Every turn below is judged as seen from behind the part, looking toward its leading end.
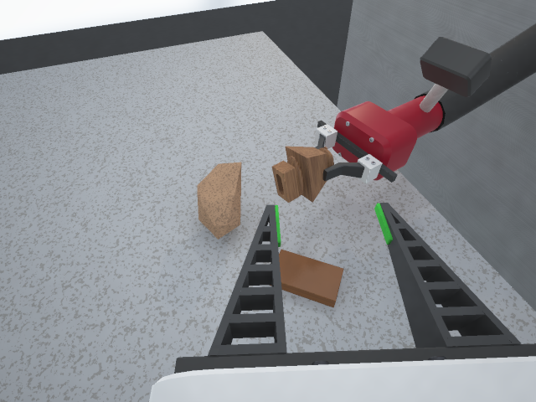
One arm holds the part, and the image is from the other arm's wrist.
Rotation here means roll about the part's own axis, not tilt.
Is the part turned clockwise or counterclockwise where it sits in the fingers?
Clockwise

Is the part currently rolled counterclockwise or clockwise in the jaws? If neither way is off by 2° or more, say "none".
Clockwise
